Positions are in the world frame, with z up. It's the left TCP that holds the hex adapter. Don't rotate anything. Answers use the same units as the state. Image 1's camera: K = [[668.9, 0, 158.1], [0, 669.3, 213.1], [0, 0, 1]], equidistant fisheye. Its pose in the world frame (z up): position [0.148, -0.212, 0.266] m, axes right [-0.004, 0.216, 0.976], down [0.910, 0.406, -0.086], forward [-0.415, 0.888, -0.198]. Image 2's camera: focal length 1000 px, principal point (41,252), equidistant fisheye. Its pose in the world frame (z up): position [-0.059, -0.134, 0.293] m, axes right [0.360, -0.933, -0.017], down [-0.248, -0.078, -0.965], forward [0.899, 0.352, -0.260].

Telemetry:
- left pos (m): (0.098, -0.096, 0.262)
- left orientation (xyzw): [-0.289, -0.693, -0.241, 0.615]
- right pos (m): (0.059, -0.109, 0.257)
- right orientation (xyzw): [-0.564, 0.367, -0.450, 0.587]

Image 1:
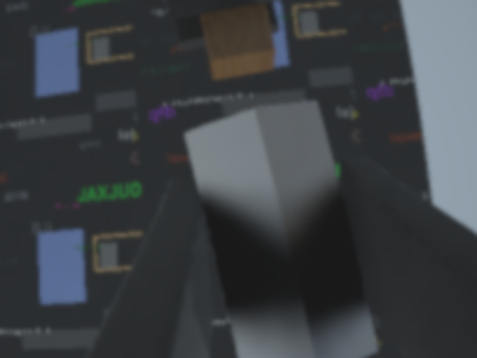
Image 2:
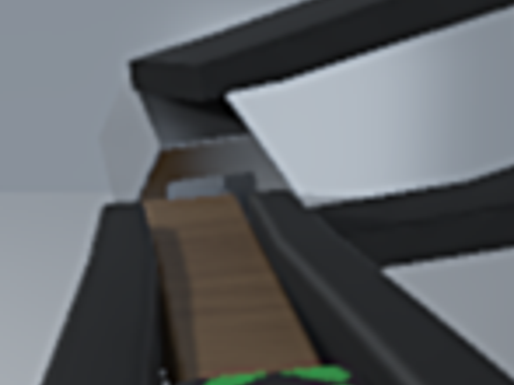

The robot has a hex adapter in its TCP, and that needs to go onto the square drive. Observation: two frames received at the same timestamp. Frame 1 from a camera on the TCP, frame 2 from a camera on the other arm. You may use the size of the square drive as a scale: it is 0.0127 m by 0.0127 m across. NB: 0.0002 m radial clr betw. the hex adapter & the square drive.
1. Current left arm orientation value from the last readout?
[-0.289, -0.693, -0.241, 0.615]
